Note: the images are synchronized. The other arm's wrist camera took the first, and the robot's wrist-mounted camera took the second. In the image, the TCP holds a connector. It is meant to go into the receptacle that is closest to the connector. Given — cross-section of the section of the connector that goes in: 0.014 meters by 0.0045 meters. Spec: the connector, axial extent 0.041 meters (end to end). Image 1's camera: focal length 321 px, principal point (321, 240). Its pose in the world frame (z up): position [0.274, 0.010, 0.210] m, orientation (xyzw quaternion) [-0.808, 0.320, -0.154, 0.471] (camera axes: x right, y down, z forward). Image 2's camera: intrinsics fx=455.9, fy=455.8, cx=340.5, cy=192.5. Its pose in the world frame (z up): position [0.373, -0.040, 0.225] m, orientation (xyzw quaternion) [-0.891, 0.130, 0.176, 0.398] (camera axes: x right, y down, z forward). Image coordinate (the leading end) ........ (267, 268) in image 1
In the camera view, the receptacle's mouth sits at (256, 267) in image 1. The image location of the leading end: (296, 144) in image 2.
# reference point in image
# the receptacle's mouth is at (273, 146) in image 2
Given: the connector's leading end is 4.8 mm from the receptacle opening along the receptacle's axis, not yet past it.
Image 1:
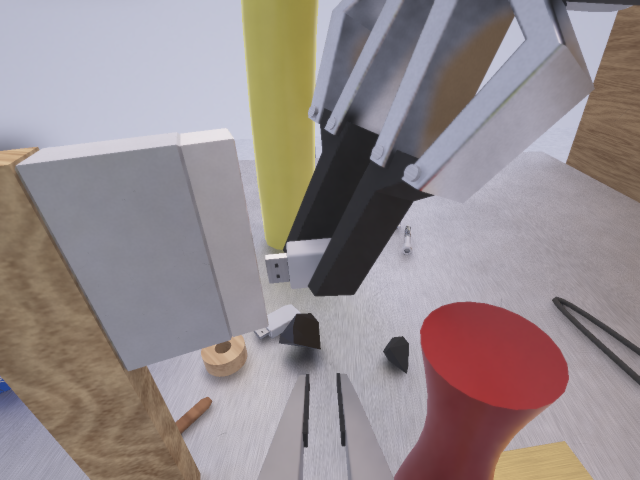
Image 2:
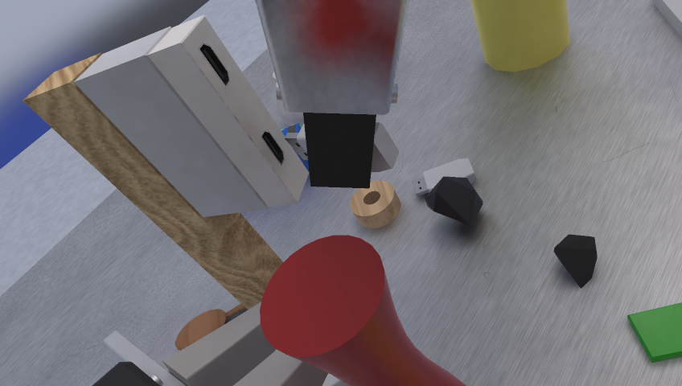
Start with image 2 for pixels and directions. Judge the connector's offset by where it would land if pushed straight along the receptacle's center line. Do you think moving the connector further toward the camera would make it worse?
No
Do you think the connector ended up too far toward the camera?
No
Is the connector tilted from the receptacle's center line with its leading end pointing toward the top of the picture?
Yes
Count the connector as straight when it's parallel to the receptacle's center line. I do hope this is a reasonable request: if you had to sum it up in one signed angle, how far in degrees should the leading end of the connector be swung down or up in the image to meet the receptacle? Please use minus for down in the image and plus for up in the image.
-9°
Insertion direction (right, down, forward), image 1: [-0.93, 0.22, -0.28]
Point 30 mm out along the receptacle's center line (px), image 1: (328, 249)
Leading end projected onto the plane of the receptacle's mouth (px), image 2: (286, 146)
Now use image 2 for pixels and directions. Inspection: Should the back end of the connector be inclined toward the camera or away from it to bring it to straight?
The back end should be inclined 11° away from the camera.
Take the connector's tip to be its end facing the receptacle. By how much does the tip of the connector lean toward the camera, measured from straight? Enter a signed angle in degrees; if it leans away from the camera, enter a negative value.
-11°
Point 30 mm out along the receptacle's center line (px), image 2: (343, 132)
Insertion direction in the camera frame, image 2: [-0.88, 0.12, 0.46]
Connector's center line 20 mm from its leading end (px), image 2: (336, 145)
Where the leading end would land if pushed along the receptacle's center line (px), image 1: (255, 271)
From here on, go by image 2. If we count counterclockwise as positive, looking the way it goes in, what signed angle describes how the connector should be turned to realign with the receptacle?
-9°
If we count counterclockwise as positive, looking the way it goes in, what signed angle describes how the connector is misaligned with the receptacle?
9°
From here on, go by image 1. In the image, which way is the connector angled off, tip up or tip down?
Tip up
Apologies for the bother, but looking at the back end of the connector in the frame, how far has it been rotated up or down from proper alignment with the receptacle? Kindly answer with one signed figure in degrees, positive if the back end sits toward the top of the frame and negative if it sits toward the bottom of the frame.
-9°
